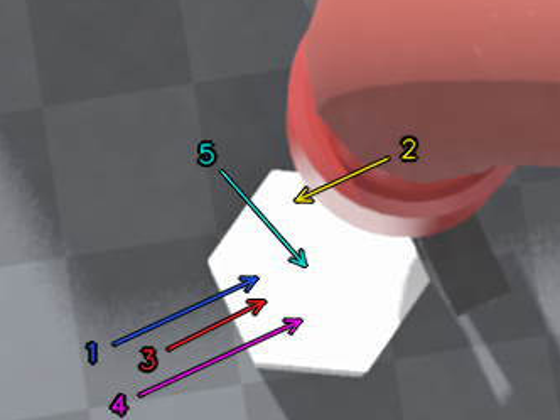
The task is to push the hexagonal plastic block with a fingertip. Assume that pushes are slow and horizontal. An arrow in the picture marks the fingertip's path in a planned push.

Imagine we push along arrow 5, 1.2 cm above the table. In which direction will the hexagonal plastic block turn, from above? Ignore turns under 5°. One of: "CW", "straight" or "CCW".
straight
